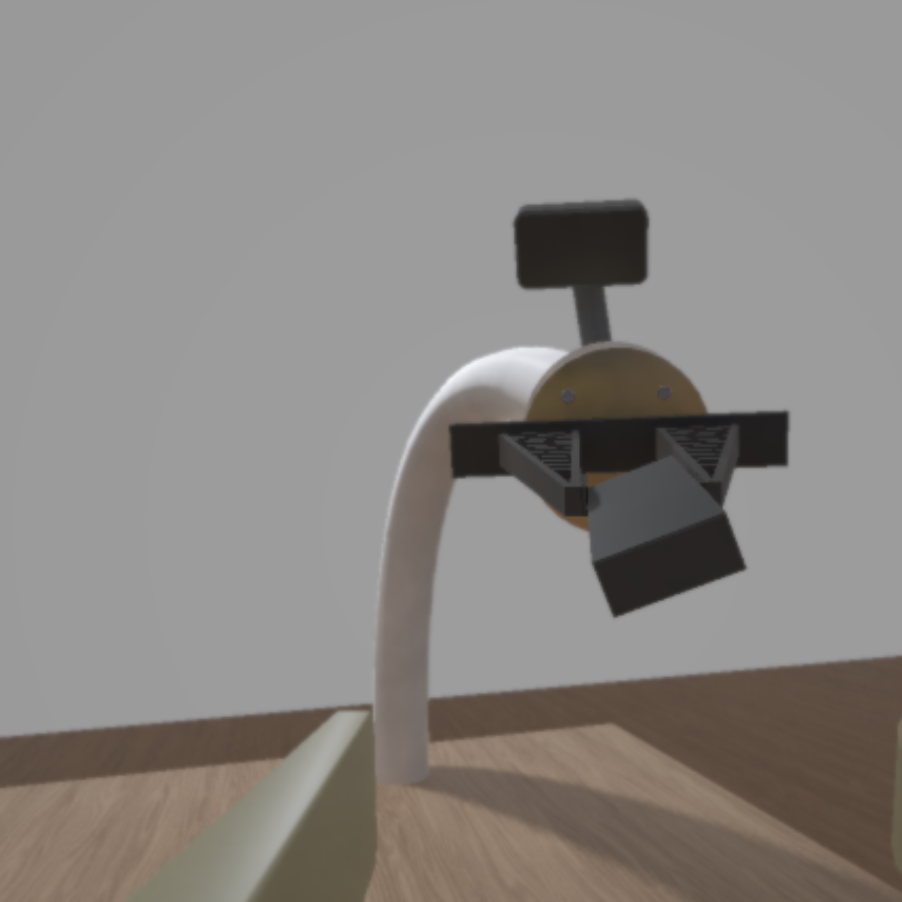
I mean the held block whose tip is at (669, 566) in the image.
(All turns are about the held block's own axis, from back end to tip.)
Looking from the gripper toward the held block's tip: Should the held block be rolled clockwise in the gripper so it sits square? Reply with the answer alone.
No
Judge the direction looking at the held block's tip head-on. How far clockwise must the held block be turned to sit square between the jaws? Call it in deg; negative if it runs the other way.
20
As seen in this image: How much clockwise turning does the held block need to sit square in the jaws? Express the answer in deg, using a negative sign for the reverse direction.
20
